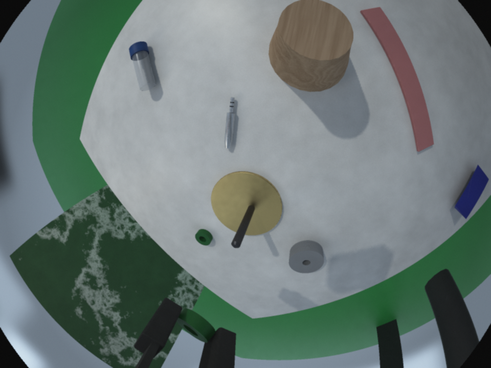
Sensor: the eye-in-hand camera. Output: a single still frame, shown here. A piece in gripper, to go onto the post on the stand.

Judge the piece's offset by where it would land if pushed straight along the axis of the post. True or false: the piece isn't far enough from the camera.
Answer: False

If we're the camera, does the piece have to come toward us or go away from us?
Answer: toward us

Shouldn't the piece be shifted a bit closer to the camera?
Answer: Yes

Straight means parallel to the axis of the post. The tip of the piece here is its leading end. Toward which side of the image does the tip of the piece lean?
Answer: Right
